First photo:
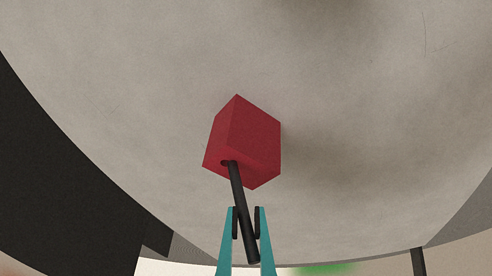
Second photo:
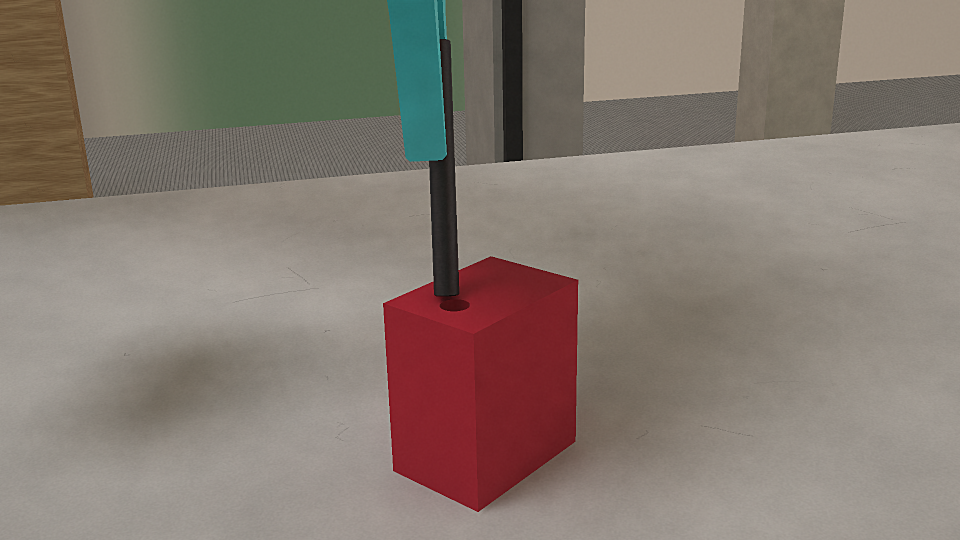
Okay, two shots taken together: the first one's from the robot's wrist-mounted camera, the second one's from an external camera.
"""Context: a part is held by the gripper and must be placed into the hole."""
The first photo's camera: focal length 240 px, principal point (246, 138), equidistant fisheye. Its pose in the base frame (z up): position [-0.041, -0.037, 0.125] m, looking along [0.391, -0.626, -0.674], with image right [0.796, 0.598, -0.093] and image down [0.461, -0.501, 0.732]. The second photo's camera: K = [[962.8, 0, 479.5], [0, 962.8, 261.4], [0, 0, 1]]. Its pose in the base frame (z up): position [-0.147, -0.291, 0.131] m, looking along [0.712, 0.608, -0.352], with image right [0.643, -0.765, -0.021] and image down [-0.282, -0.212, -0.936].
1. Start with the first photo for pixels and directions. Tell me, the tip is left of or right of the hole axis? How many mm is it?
right, 3.5 mm
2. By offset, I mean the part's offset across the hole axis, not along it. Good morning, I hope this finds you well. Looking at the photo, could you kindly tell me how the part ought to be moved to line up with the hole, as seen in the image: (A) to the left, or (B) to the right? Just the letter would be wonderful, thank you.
A
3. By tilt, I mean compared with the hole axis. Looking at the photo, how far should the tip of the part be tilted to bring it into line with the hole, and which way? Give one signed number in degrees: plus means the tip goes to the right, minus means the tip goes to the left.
17°
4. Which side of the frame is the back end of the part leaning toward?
Right
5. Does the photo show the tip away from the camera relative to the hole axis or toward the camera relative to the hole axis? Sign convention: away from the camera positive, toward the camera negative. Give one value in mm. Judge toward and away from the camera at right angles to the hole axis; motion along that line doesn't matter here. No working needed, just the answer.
-2.8
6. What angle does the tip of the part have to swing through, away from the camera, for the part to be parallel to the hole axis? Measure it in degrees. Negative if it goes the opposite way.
-5
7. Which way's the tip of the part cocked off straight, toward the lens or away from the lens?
Away
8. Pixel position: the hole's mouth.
(226, 163)
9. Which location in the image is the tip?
(231, 163)
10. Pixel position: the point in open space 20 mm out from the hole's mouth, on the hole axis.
(221, 191)
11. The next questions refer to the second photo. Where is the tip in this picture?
(446, 295)
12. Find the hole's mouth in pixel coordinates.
(454, 305)
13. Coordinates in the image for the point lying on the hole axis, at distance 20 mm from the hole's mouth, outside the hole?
(452, 227)
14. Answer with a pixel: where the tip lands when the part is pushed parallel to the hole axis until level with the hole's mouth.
(446, 299)
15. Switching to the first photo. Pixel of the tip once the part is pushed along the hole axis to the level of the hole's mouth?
(232, 161)
